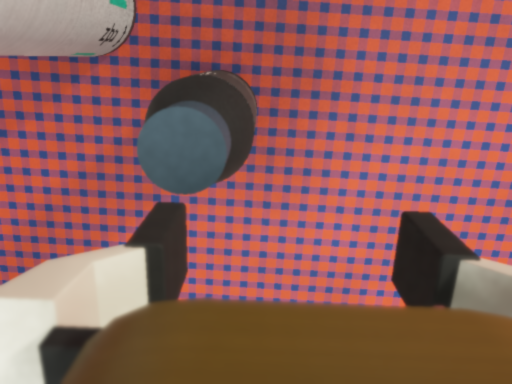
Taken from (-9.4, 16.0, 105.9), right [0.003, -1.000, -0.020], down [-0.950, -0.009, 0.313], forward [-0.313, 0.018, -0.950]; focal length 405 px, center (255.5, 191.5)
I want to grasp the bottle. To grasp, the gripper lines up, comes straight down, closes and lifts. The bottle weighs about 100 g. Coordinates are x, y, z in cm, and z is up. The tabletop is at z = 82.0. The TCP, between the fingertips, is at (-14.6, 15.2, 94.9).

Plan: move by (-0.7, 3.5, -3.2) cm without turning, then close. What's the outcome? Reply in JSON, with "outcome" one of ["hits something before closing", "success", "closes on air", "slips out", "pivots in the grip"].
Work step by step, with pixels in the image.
Open fingertips: (111, 219) and (274, 225)
Their height above the table: 9.7 cm
Way in: clear.
Between the pads: nothing. They close 0.7 cm to the side of it.
Answer: {"outcome": "closes on air"}

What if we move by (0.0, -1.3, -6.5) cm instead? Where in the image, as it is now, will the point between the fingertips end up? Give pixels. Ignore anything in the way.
(310, 181)

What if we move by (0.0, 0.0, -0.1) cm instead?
(290, 241)

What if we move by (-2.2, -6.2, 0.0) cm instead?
(487, 309)

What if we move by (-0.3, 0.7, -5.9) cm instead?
(266, 190)

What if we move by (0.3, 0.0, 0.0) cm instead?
(291, 233)

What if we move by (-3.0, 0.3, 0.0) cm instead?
(278, 327)

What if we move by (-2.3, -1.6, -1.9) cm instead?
(330, 279)

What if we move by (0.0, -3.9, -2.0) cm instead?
(402, 219)
